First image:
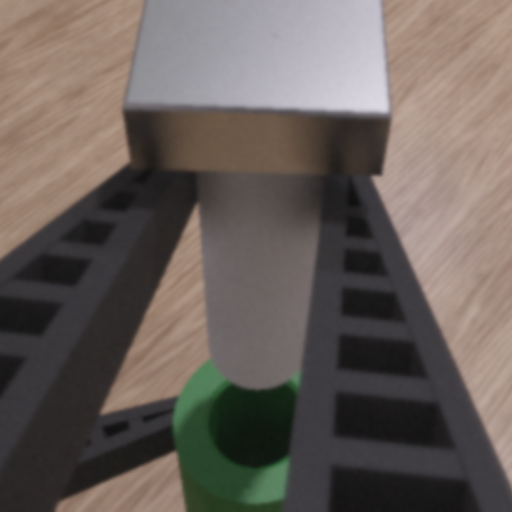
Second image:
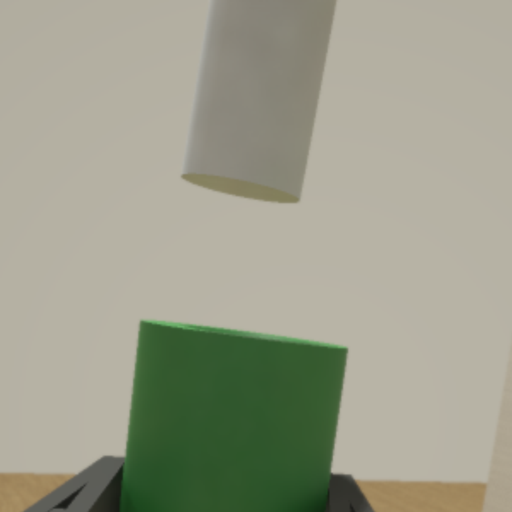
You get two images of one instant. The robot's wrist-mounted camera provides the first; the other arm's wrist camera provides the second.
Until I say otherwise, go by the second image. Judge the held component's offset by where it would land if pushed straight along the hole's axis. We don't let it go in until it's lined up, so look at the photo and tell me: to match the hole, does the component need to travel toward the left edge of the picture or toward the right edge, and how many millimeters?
Toward the right edge, 3.5 mm
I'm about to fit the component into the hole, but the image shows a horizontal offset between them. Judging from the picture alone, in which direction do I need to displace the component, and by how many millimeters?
Right, 3.5 mm.
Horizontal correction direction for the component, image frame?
right
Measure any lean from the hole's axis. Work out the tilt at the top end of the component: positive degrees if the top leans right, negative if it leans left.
+3°
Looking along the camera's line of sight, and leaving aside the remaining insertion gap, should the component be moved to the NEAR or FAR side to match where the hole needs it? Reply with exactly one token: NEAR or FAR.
NEAR
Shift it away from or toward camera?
Toward
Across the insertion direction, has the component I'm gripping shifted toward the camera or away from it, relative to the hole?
It has shifted away from the camera.
